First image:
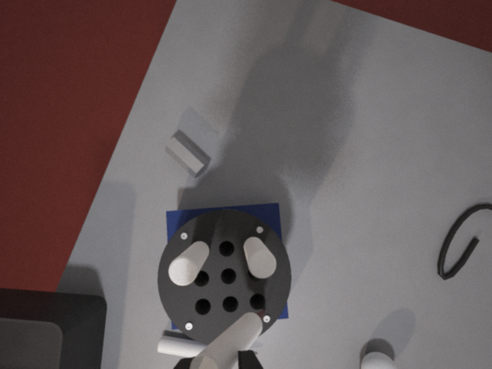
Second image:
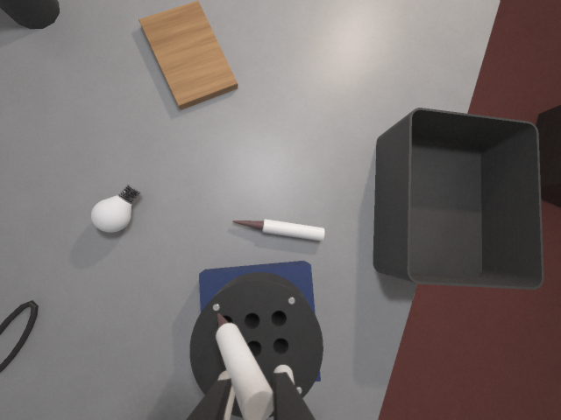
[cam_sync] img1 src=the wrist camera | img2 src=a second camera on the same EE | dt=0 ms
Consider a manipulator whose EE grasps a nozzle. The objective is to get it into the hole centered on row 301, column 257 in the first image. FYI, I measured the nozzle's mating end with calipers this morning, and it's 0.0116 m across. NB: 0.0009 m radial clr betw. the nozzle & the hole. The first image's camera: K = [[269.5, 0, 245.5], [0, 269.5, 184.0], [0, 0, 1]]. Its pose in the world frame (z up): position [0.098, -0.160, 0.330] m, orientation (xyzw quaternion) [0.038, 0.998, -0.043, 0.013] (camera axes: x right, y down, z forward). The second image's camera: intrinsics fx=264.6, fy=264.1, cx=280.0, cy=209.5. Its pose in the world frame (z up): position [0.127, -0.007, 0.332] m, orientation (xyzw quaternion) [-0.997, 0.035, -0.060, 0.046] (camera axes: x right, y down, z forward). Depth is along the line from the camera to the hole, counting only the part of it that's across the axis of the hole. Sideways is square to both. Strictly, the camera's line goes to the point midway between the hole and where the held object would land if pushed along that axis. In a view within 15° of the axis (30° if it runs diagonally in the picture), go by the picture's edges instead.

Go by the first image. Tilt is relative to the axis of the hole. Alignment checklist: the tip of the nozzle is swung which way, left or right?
right

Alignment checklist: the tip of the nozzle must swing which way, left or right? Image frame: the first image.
left

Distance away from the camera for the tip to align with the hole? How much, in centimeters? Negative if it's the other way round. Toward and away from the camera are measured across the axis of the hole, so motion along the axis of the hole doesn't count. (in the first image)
-0.9

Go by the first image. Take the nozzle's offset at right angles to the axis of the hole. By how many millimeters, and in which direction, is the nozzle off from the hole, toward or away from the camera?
9 mm away from the camera

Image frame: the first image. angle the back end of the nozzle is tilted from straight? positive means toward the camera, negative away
+11°

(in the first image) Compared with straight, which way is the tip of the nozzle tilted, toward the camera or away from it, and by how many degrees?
Away from the camera, 11°
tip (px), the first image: (264, 311)
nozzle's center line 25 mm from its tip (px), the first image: (256, 319)
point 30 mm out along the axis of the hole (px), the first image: (261, 315)
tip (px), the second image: (218, 314)
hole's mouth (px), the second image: (225, 323)
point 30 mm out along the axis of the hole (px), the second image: (218, 336)
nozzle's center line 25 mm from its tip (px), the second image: (224, 326)
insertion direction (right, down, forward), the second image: [-0.04, 0.09, 0.99]
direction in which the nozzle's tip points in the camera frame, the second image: [-0.38, -0.02, 0.92]
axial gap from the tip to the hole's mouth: 0.1 cm
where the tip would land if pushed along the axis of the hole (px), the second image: (218, 314)
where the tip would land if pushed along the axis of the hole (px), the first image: (264, 310)
